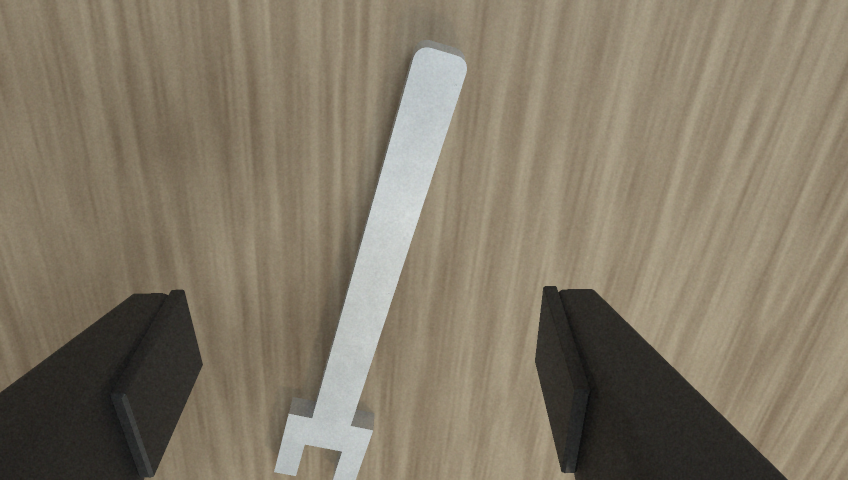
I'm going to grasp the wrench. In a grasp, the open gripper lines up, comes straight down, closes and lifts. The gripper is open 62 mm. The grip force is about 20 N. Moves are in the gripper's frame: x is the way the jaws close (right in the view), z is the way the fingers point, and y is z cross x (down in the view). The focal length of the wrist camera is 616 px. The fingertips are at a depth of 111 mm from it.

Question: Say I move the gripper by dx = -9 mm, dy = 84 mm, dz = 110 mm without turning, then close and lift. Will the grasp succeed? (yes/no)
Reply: yes

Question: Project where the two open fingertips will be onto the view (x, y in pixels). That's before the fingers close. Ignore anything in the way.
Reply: (299, 318) and (452, 316)

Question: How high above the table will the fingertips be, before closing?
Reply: 4 mm

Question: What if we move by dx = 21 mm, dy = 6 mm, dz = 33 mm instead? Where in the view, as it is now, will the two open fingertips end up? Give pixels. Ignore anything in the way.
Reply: (335, 256) and (602, 253)

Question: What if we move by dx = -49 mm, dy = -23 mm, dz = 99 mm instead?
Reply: (119, 59) and (326, 58)
